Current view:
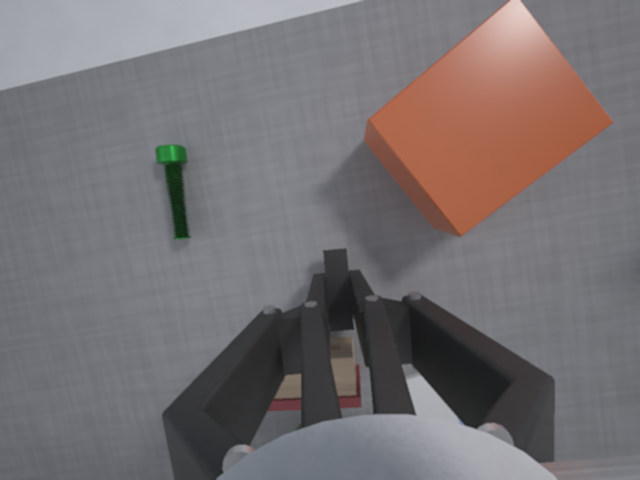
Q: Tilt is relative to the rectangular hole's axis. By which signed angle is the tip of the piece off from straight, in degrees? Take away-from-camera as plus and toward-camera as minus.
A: -9.4°

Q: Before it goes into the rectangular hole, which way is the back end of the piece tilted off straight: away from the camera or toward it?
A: The back end is tilted 9.4° away from the camera.

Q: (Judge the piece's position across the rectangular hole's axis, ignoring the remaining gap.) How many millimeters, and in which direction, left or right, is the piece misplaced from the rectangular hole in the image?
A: 8 mm, right

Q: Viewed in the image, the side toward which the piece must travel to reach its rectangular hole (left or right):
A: Left

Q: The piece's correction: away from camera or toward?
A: Away from the camera.
